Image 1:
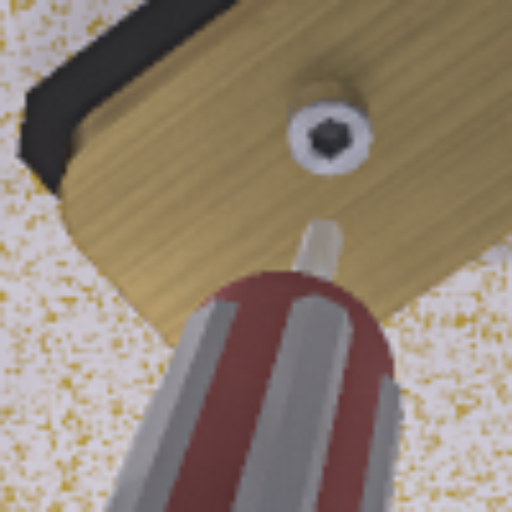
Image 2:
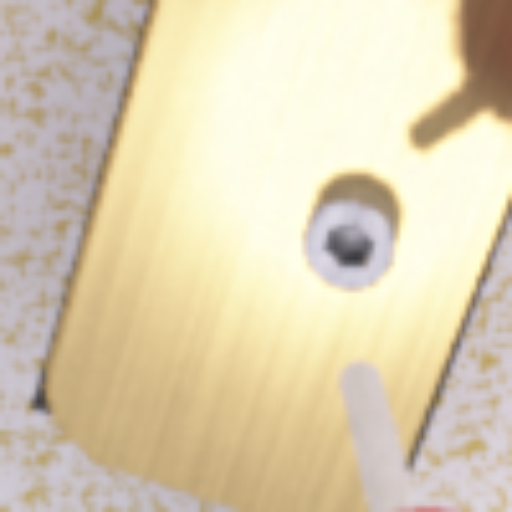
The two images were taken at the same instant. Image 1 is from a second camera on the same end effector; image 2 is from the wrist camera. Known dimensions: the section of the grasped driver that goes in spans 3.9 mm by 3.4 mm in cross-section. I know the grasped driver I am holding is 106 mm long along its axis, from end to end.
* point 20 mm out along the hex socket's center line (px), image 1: [341, 221]
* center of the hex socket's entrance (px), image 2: [348, 248]
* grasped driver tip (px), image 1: [323, 235]
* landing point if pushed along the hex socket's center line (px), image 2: [384, 262]
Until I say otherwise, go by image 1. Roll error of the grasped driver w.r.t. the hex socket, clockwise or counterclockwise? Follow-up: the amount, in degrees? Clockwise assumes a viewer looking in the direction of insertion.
Can't tell exactly from this view: probably between 8.0° clockwise and 25.0° counterclockwise. I'd look again from closer, or from another side.
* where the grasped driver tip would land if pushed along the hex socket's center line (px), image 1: [310, 114]
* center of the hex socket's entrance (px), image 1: [331, 139]
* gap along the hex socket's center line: 29 mm
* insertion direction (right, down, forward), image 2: [-0.02, -0.52, 0.85]
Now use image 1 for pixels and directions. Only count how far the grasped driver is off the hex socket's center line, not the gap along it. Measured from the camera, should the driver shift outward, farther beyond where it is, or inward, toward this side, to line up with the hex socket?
Outward
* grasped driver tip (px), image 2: [359, 377]
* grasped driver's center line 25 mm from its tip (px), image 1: [300, 320]
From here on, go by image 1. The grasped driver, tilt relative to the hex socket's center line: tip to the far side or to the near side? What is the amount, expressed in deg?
10.6° to the far side
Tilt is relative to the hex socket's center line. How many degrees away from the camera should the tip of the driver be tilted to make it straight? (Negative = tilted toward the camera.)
-10.6°
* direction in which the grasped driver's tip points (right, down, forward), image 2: [-0.22, -0.58, 0.79]
